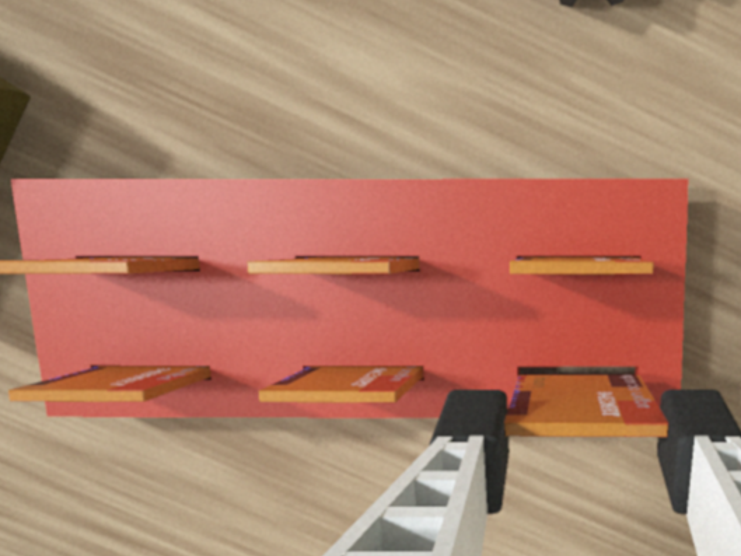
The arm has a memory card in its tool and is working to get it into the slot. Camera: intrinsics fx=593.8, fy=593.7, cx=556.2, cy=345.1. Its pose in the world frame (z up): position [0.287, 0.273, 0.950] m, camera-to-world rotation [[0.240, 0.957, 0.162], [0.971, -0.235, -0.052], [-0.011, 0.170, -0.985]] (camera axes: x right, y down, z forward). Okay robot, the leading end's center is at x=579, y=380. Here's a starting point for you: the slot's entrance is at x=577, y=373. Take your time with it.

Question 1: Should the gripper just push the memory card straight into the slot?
Yes. It's lined up and straight, so push it straight in.
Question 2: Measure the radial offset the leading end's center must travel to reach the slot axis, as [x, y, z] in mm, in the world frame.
[-0.5, 0.0, 0.0]
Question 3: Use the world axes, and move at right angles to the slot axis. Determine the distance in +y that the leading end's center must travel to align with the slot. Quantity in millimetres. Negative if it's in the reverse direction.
0.0
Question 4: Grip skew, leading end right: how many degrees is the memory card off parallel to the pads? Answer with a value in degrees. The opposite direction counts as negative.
0
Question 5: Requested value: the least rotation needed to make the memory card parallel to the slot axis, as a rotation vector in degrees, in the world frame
[0, 0, 0]
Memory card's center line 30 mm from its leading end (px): x=585, y=426
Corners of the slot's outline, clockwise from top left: x=517, y=366, x=639, y=366, x=638, y=381, x=517, y=380
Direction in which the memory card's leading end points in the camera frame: [0.01, -0.17, 0.99]
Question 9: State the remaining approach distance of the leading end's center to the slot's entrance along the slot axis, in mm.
Unclear when looking along the axis: probably 0 to 10 mm. A side view would help.
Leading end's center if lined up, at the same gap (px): x=578, y=378
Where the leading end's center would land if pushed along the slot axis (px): x=578, y=375
